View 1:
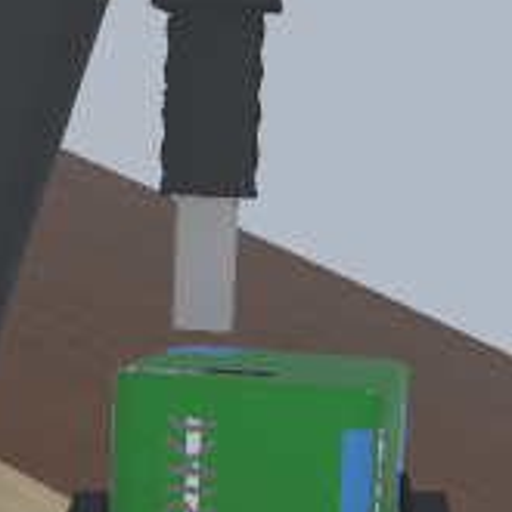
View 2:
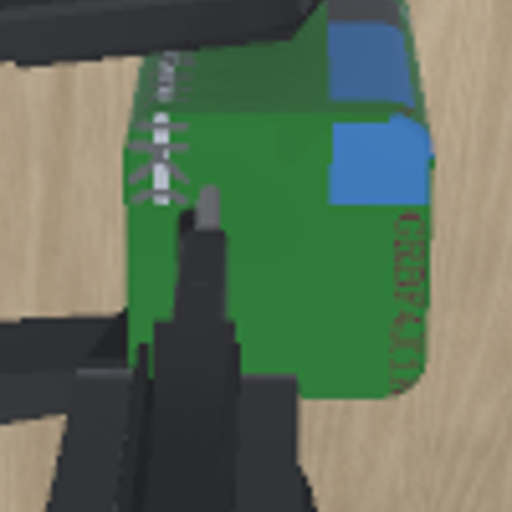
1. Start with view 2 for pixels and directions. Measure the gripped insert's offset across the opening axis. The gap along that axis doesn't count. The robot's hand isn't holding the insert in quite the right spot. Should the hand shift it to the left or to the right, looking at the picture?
It should shift it to the left.
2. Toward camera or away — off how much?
4 mm toward the camera.
